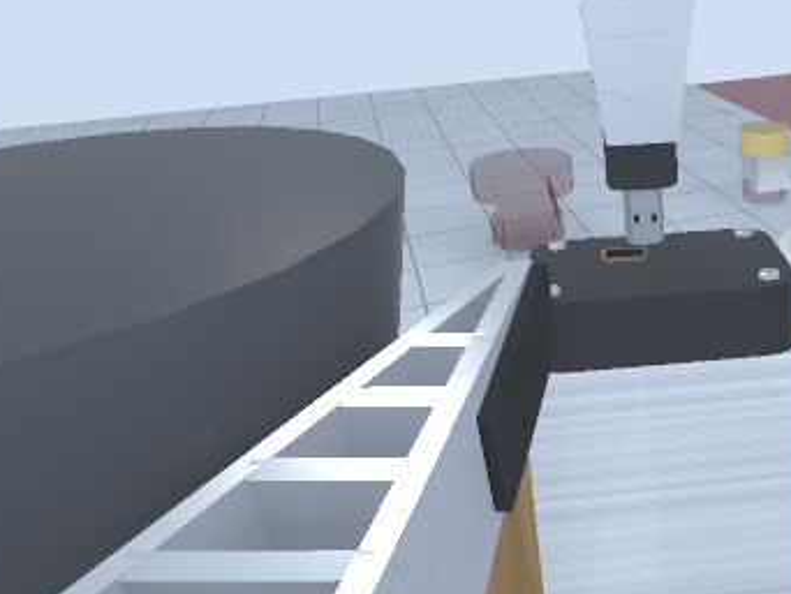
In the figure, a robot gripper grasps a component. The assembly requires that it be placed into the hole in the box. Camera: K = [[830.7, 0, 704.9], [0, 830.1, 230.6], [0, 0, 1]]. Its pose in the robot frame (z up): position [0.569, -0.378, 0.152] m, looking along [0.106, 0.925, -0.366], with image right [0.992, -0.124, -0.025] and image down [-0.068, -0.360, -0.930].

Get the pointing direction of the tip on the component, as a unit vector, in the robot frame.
[0.00, -0.06, -1.00]
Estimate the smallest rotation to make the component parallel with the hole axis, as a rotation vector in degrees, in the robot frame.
[-2, 0, 0]
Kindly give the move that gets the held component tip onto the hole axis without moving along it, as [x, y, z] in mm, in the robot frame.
[-4.5, -0.1, 0.0]
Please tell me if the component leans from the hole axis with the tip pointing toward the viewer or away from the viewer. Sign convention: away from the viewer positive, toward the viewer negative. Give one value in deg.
2.2
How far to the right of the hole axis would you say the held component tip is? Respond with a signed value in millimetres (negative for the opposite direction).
4.5
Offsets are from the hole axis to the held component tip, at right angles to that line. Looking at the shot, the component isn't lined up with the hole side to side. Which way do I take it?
Left
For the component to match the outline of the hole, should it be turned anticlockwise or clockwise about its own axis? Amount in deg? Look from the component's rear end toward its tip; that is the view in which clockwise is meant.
Hard to tell from this view: probably between 21.0° clockwise and 7.0° anticlockwise. I'd look again from closer, or from another side.
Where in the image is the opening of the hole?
[624, 254]
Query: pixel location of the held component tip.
[645, 239]
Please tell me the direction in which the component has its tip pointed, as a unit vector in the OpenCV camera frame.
[0.03, 0.95, 0.31]
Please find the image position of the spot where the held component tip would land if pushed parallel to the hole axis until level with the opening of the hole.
[646, 252]
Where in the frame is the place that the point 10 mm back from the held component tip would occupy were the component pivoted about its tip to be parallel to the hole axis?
[642, 192]
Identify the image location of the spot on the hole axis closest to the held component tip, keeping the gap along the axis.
[623, 240]
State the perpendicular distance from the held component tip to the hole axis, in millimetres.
4.6
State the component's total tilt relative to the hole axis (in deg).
2.2
